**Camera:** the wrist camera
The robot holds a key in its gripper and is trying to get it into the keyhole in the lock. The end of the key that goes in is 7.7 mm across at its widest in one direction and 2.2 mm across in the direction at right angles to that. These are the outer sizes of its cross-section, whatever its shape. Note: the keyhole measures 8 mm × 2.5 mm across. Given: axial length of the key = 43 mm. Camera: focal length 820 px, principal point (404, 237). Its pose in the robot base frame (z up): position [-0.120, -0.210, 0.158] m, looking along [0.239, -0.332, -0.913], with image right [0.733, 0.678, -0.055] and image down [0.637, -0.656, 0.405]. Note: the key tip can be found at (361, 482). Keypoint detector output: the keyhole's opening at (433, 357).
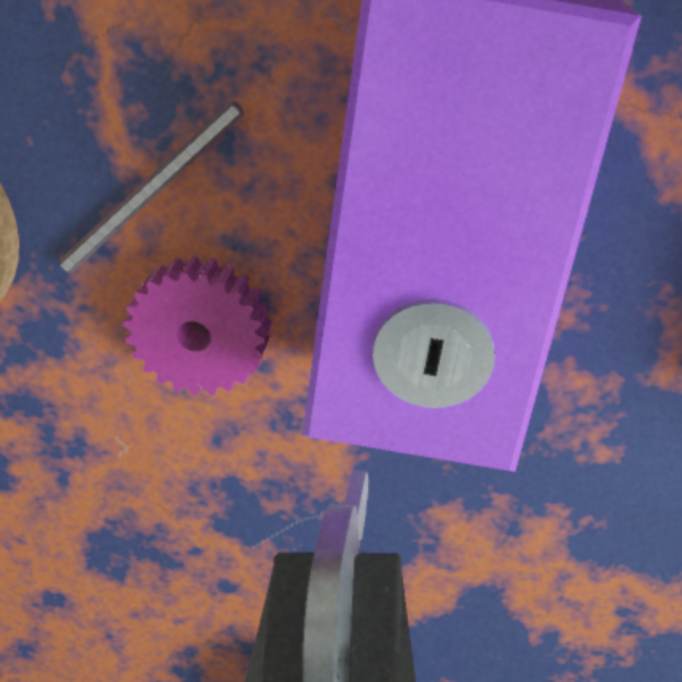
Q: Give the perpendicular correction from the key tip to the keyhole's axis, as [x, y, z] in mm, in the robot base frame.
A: [3.0, 12.5, 0.0]

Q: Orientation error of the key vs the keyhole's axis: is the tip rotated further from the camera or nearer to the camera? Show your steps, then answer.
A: If it were straight, the key would be seen about 41° from end-on
It's seen about 31° from end-on
Its back end leans 41 - 31 = 10° nearer to the camera, so its tip points further from the camera
=> Further

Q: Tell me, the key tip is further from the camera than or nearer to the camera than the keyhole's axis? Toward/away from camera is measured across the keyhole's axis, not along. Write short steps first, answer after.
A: Tip at (361, 482), keyhole at (433, 357)
Gap along the axis ≈ 25.9 mm
Pushed straight in, it lands at (375, 388)
Its miss has a component of 36.7 px further from the camera
Scale that way ≈ 4.59 px/mm
Offset = 36.7 / 4.59 = 8.0 mm
=> Further

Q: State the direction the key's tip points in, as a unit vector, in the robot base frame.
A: [0.12, -0.13, -0.98]

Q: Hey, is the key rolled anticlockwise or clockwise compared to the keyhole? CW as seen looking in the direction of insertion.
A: Anticlockwise

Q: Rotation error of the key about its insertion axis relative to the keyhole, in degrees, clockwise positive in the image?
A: -9

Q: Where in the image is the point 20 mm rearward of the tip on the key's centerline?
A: (345, 561)

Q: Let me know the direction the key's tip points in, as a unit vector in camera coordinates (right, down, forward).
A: [0.05, -0.24, 0.97]

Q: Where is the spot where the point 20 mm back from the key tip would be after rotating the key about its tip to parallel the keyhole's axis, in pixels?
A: (345, 583)
